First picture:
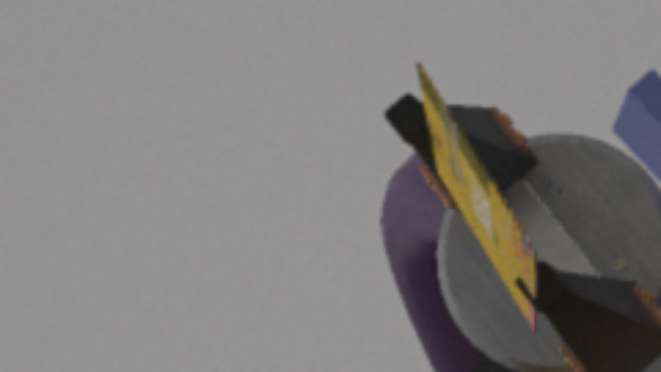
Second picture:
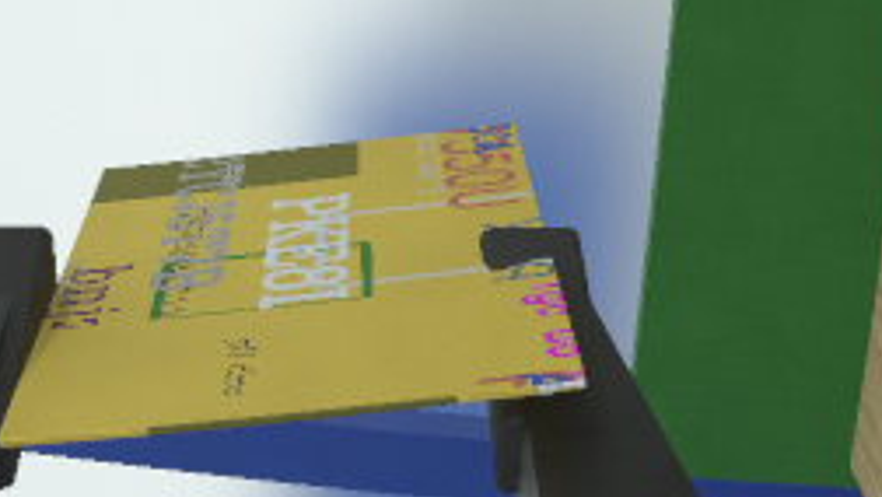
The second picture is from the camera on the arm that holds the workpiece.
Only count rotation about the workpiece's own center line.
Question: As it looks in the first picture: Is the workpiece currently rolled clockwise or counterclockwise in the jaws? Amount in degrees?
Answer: clockwise, 7 deg
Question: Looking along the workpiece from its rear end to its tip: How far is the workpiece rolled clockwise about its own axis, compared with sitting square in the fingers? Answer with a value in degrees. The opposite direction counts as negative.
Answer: -7
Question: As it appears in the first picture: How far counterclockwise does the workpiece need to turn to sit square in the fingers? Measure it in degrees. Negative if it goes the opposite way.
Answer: 7
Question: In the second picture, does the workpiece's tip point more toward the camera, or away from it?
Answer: away
